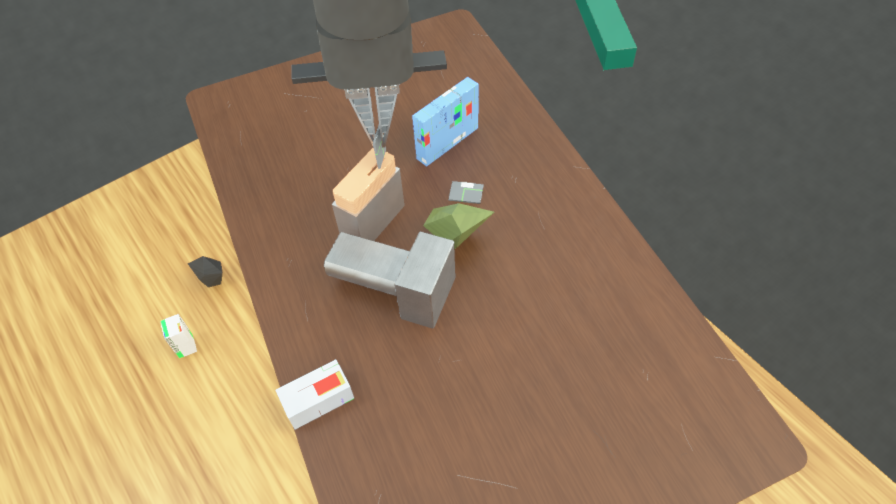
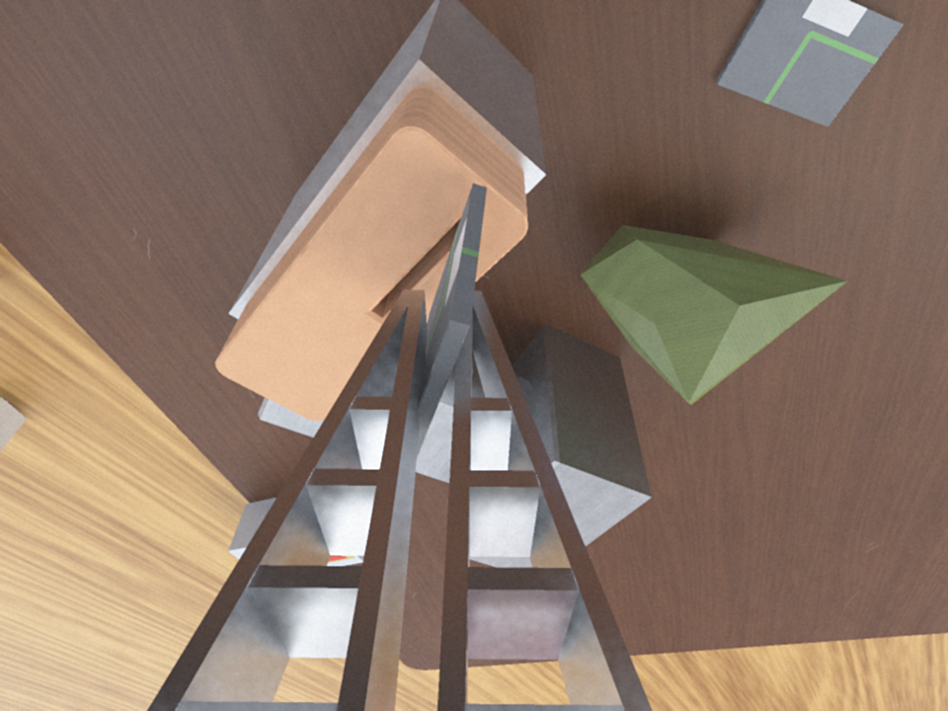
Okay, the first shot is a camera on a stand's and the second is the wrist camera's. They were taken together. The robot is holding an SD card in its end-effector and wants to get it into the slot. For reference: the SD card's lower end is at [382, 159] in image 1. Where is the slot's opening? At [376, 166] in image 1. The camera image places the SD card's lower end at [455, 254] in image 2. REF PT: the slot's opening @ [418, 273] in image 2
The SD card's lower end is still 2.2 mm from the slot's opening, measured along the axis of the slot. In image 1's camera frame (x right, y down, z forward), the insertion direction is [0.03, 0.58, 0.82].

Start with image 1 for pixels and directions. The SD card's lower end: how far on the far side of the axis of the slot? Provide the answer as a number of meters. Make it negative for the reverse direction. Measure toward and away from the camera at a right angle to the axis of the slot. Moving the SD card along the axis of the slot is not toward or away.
0.0049
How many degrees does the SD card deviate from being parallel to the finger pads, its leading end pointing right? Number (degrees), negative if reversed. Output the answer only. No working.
3.5
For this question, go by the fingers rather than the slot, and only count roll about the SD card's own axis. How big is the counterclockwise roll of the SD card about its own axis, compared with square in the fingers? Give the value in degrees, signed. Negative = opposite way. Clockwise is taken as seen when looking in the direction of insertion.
-17.3
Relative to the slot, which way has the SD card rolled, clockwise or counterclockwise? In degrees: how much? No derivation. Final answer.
23.6° counterclockwise
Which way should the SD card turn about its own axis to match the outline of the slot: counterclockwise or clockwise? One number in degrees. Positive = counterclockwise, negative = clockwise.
-23.6
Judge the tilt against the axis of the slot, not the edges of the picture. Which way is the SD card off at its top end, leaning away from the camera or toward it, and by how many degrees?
Away from the camera, 1.7°
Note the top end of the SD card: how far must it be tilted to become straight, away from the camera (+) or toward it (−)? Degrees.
-1.7°
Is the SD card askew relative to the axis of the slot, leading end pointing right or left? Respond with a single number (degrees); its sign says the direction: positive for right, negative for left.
2.0
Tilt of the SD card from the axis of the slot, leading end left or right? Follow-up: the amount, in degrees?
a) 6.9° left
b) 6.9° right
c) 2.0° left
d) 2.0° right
d
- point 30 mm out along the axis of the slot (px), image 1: [372, 142]
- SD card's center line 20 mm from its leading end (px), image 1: [378, 143]
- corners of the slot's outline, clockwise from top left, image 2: [461, 219], [473, 229], [382, 320], [370, 313]
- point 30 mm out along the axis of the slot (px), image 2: [393, 411]
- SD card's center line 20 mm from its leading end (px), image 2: [441, 336]
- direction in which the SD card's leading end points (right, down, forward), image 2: [0.07, -0.65, 0.75]
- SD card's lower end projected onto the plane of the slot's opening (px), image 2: [456, 246]
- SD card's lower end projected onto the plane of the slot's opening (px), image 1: [382, 161]
